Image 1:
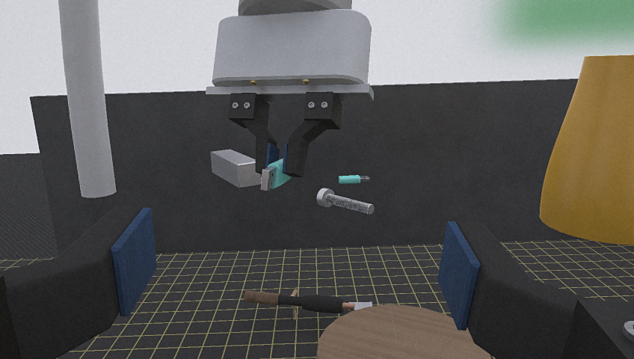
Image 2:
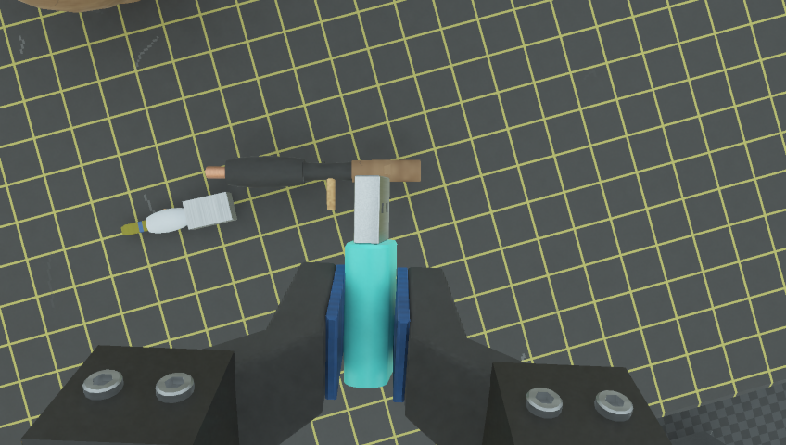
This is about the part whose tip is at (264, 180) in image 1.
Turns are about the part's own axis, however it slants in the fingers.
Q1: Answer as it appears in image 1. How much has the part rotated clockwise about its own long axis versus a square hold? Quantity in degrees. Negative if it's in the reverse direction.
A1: 9
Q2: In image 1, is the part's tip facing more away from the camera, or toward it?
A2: toward
